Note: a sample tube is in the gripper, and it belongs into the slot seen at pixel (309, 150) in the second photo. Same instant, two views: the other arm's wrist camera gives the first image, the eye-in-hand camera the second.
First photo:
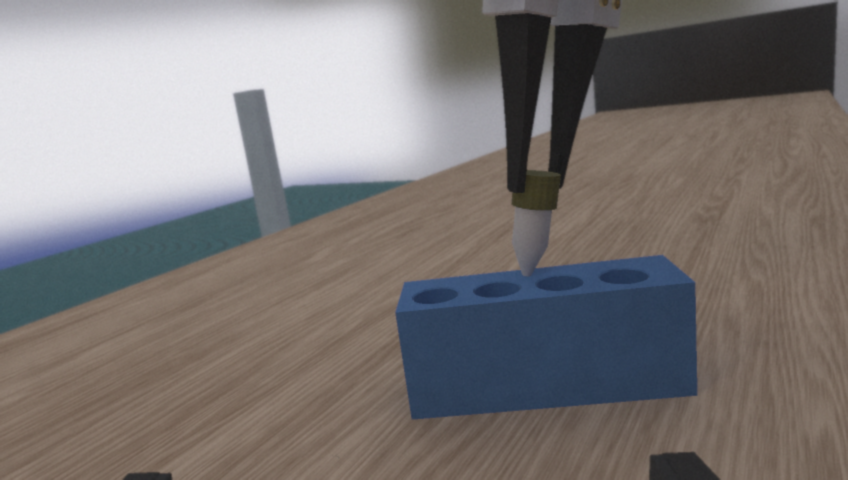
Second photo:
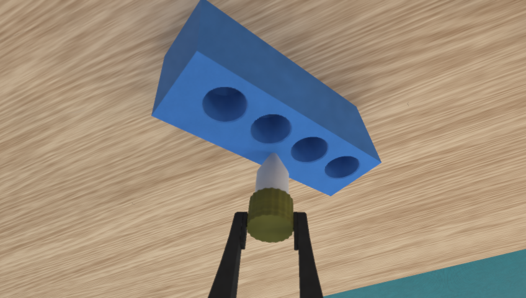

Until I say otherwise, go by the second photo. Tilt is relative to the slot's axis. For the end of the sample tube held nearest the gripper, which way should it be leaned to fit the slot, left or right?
right
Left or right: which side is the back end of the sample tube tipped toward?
Left
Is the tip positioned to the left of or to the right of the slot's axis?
left
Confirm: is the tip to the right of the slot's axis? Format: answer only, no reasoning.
no
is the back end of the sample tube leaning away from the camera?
no
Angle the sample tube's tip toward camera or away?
toward
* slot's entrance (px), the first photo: (497, 288)
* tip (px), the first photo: (526, 274)
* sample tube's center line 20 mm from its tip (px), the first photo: (531, 227)
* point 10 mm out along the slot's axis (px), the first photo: (494, 264)
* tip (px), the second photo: (273, 155)
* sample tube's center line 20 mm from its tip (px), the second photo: (272, 186)
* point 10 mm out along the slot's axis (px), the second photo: (313, 166)
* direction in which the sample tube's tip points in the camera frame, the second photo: [0.06, -0.65, 0.75]
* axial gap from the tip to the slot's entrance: 0.0005 m
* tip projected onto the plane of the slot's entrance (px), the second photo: (273, 154)
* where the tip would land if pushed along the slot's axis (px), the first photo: (526, 276)
